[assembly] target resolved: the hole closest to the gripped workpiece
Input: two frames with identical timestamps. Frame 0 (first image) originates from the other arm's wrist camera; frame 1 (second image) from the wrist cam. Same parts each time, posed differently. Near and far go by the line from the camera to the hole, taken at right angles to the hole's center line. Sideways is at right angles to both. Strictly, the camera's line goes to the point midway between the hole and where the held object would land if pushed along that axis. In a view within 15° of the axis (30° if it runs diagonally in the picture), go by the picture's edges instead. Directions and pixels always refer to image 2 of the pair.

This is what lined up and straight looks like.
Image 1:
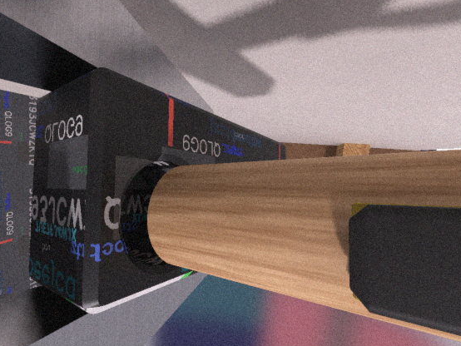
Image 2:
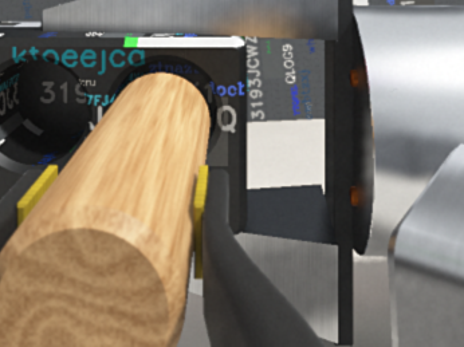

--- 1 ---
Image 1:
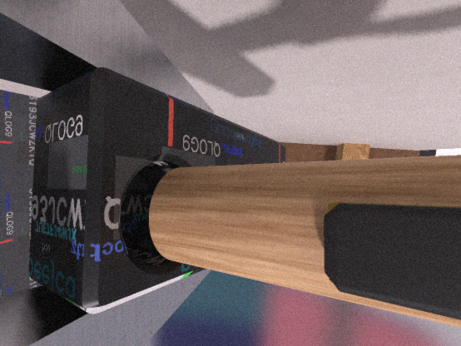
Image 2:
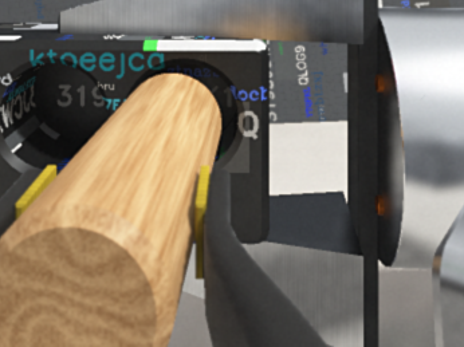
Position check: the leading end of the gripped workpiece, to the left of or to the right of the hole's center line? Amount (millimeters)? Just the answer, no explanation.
Left, 3 mm
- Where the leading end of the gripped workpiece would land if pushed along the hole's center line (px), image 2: x=173, y=119
